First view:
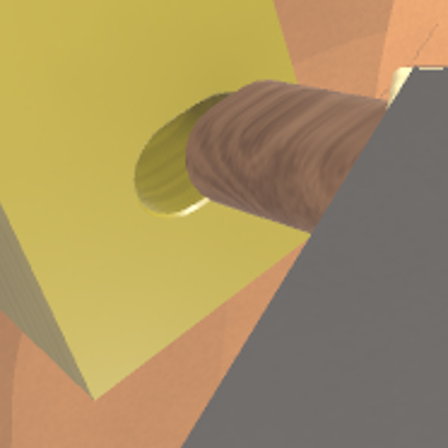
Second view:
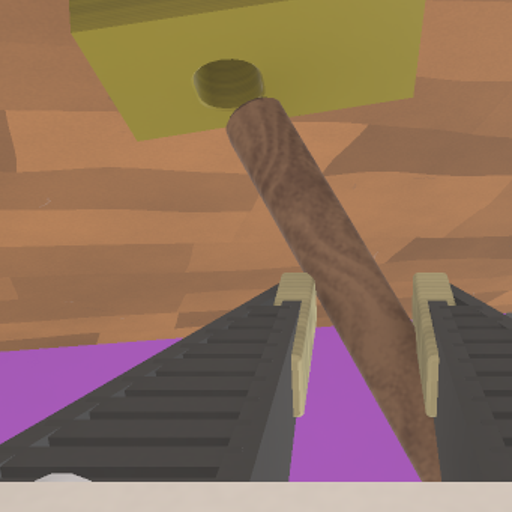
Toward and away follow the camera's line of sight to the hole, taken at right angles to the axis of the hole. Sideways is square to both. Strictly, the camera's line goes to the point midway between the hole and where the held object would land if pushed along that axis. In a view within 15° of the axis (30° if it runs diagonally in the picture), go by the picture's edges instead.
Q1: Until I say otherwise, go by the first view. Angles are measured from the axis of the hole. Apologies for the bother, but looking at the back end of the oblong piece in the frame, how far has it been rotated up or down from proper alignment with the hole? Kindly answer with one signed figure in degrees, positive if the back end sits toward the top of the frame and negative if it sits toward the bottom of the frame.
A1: +9°
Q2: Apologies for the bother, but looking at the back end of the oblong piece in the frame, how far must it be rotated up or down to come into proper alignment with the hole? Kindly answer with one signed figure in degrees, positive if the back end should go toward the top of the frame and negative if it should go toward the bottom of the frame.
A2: -9°
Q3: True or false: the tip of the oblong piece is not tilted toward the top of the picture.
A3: True
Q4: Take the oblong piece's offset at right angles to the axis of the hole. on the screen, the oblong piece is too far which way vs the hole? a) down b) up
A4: b
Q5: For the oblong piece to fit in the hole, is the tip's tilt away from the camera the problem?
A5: Yes
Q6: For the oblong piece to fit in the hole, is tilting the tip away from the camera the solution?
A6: No
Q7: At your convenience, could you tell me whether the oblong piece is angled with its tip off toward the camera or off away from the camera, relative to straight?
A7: Away
